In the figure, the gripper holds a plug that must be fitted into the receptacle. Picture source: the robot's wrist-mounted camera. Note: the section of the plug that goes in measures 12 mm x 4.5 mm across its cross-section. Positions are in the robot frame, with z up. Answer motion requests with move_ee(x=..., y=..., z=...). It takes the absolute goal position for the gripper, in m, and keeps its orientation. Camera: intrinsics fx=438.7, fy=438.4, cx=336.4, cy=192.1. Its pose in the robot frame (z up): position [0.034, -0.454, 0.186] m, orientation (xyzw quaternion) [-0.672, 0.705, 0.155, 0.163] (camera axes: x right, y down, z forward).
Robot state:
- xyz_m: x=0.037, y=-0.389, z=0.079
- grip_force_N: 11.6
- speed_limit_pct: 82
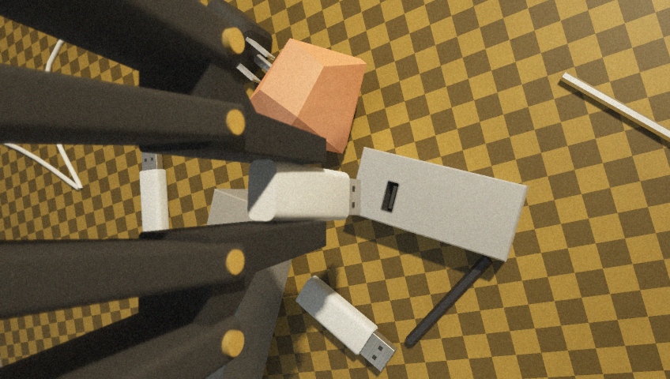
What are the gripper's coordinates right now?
x=0.037, y=-0.389, z=0.079

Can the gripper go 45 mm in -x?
move_ee(x=-0.008, y=-0.389, z=0.079)
